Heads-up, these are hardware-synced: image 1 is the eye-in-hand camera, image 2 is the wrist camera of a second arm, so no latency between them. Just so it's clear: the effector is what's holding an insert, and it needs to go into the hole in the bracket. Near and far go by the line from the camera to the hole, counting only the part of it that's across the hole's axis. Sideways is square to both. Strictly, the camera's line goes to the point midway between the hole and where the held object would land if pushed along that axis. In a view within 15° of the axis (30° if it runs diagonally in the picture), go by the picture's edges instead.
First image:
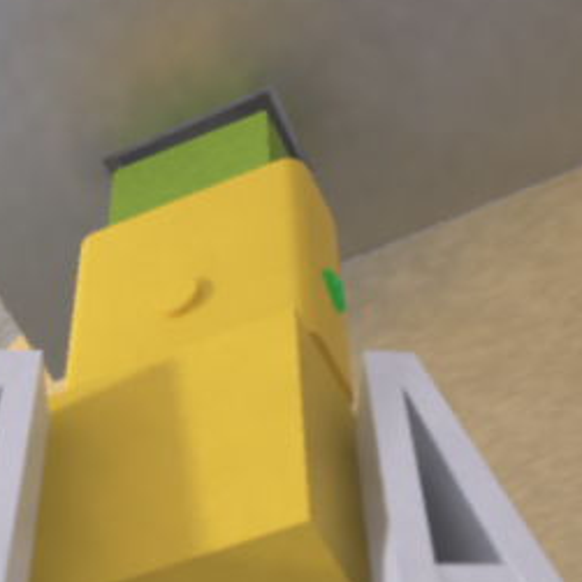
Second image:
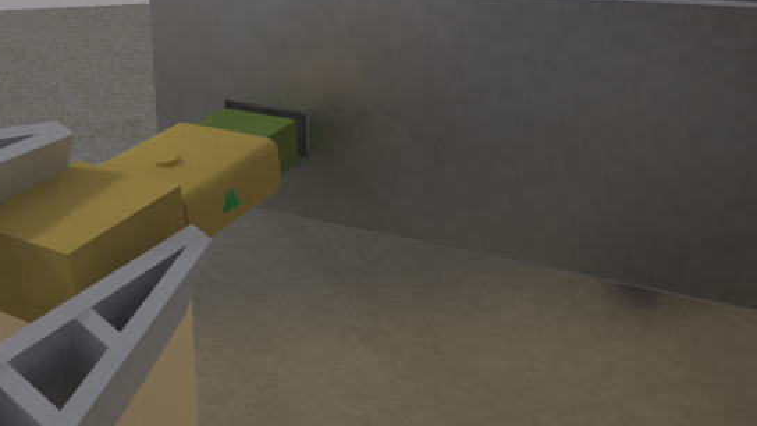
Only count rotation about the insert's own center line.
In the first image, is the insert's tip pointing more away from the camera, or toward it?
away
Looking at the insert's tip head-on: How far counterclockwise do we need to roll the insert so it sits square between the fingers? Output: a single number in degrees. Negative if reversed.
26
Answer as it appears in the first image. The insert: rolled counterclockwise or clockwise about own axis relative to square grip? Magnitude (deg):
counterclockwise, 26 degrees
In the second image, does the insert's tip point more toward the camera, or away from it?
away
